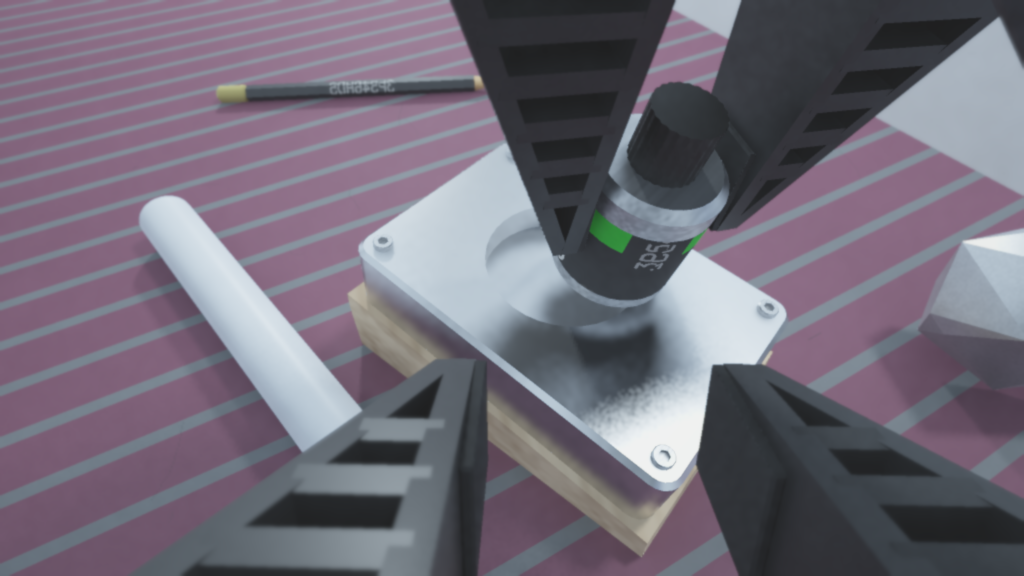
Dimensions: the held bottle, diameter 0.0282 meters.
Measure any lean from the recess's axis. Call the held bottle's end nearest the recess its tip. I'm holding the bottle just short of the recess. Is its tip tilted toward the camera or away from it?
Away from the camera.
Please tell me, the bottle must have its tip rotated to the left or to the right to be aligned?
To the right.
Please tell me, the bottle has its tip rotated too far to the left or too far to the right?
Too far to the left.
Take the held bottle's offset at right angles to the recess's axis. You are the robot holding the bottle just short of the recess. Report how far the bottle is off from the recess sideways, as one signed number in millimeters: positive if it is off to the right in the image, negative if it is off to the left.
+10 mm
